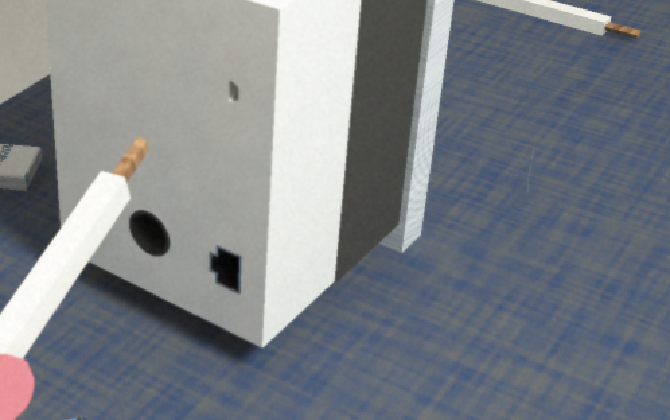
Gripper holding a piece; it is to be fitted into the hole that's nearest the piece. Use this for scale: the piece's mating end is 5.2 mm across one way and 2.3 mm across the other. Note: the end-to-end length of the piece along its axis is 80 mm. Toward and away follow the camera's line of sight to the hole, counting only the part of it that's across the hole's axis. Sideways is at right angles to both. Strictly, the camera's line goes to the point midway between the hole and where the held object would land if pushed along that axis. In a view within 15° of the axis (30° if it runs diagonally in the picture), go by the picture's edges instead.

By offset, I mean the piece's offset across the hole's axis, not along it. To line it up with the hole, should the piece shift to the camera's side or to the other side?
the camera's side
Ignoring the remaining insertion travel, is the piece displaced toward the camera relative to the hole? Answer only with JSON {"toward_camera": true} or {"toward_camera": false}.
{"toward_camera": false}
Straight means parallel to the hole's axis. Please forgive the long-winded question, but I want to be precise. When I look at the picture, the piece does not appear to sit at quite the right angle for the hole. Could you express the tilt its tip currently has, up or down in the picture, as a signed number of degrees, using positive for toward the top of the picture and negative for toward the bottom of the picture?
+18°
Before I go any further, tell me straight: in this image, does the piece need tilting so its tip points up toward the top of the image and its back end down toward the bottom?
No
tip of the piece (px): (143, 144)
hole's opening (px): (233, 92)
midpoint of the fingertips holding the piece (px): (7, 363)
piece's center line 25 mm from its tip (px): (92, 218)
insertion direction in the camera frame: [0.66, -0.43, 0.62]
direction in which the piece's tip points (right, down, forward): [0.49, -0.69, 0.53]
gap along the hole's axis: 30 mm
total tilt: 18 deg
